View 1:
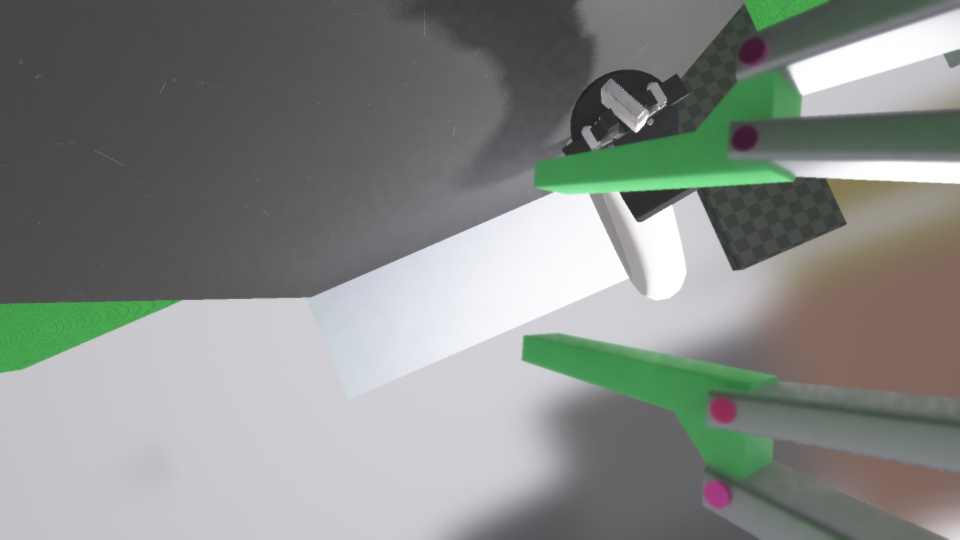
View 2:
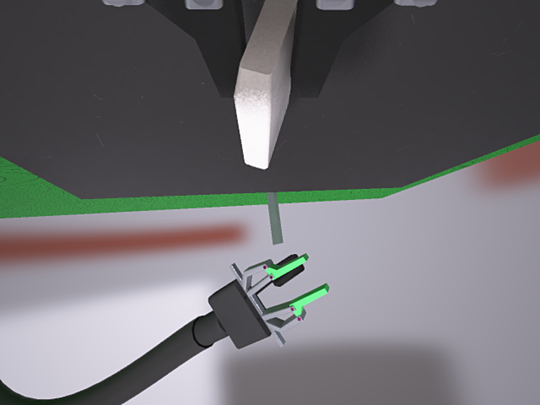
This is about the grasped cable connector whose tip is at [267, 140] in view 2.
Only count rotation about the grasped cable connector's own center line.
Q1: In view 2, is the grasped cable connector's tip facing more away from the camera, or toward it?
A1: away

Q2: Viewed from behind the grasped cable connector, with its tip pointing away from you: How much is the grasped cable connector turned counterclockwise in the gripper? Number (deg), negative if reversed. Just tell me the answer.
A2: -16

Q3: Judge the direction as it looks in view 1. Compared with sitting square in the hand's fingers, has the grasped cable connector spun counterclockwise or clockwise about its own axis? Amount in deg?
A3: counterclockwise, 16°

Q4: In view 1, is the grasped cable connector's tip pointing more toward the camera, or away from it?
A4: toward
